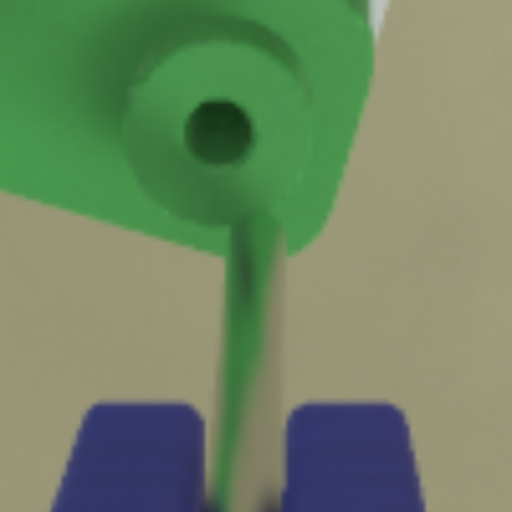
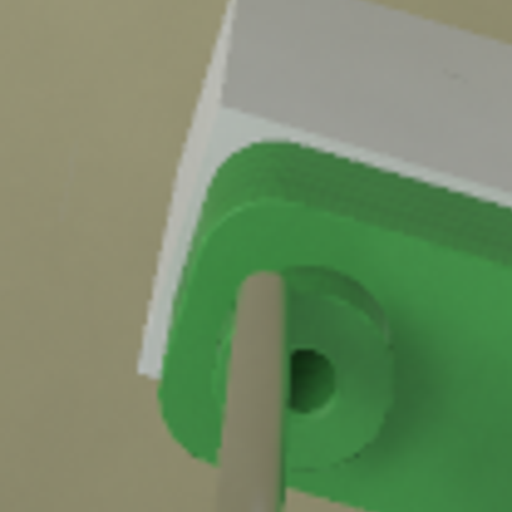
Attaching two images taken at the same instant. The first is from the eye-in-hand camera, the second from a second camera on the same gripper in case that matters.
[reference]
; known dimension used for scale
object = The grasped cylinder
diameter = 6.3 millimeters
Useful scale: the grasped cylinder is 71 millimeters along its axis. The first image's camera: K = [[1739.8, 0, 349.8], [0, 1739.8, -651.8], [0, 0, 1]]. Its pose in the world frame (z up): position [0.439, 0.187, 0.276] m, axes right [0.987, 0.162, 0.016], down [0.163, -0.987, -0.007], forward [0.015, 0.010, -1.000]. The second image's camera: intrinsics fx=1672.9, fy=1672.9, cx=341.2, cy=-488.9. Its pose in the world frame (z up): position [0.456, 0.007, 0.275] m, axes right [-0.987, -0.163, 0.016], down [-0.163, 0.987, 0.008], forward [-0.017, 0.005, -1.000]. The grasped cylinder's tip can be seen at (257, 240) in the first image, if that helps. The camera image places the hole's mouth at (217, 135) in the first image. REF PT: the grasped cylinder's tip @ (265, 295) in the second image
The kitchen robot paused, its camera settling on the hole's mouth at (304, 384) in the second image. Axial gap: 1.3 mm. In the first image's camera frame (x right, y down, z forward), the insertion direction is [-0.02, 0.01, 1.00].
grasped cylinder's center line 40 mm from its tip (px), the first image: (245, 450)
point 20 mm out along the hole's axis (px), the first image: (204, 228)
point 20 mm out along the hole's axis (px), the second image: (303, 491)
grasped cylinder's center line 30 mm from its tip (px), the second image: (251, 472)
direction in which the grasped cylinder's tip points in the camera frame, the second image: [0.00, -0.08, 1.00]
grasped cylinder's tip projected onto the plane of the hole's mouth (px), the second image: (265, 290)
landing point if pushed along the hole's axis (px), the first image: (258, 233)

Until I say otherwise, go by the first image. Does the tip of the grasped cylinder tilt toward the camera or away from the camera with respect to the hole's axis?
away

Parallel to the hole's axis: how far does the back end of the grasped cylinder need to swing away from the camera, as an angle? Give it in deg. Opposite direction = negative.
3.9

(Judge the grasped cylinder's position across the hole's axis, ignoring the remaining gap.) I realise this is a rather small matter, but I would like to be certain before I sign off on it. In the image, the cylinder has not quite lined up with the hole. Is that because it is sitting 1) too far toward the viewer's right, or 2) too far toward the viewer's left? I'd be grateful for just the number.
1

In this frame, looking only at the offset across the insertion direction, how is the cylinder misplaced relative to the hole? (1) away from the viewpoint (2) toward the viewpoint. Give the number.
1

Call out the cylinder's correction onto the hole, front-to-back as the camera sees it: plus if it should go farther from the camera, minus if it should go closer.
-10.0 mm

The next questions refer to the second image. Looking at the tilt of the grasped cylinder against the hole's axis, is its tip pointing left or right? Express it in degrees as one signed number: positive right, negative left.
0.6

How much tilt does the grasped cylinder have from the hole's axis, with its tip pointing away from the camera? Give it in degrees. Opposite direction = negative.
-3.9

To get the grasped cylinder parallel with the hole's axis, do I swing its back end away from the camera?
no

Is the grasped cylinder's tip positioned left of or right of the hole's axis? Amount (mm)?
left, 4.7 mm

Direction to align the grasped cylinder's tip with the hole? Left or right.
right
